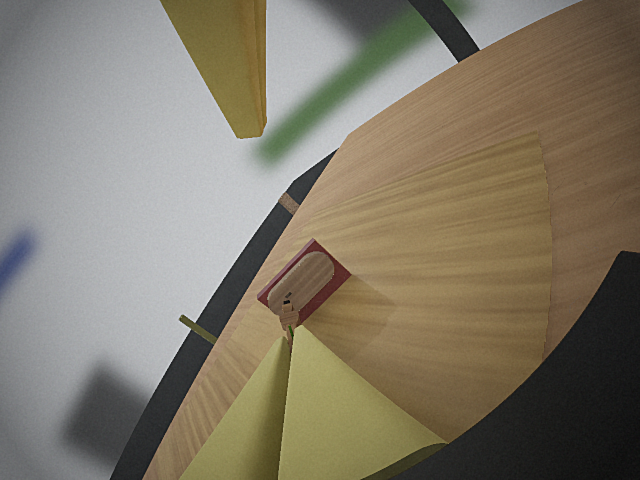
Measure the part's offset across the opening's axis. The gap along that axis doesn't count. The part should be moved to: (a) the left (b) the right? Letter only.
b
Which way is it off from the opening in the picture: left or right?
Left
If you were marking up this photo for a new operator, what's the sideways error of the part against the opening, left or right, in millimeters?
Left, 2.1 mm
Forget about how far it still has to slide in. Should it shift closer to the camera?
Yes
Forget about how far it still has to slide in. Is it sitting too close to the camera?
No
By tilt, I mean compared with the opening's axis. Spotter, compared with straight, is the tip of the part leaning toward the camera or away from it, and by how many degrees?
Away from the camera, 3°
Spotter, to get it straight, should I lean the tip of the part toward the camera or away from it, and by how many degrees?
Toward the camera, 3°
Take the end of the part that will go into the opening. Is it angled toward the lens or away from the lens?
Away from the lens
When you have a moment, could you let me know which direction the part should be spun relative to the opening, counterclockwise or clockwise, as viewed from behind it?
Counterclockwise
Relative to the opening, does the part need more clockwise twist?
No.
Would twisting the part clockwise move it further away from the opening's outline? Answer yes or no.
Yes
